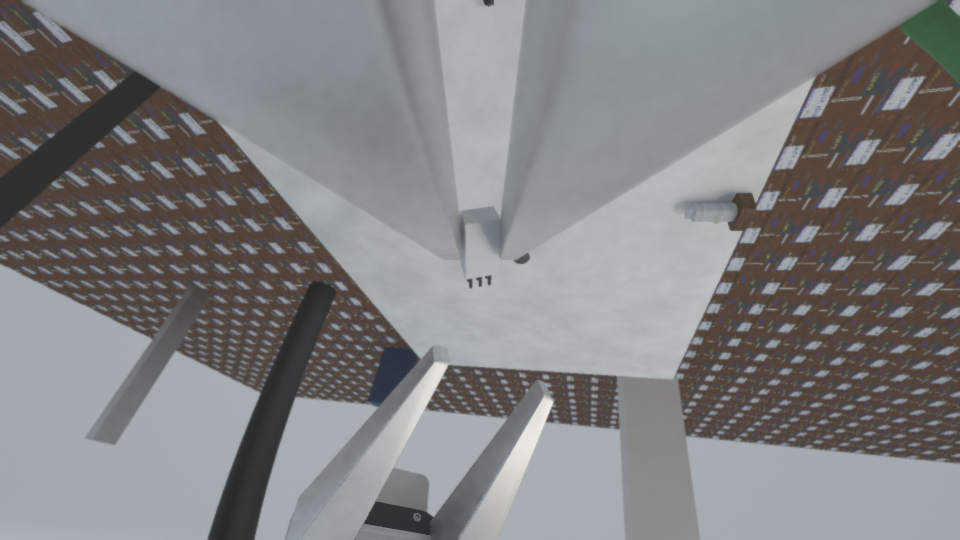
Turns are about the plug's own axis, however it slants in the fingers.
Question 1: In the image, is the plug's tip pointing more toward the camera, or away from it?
away
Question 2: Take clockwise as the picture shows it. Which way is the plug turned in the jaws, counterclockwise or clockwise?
counterclockwise
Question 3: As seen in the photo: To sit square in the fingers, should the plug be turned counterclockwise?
no
